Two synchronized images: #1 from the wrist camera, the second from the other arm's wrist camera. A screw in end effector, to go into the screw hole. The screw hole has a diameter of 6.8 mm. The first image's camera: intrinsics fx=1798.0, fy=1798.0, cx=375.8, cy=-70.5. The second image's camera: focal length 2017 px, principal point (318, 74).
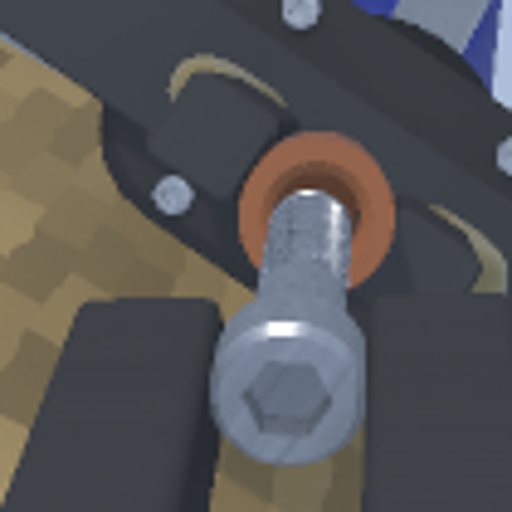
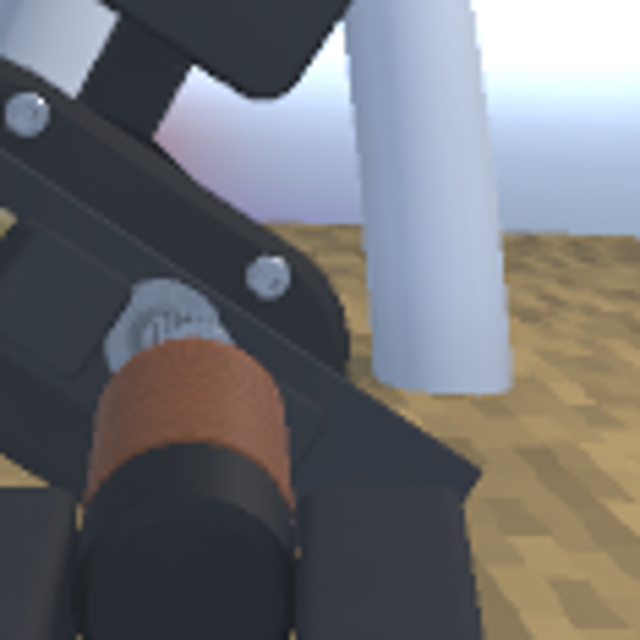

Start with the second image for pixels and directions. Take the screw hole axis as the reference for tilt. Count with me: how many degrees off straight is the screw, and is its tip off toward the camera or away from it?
17 degrees, toward the camera.
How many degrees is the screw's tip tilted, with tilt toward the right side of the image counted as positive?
7°
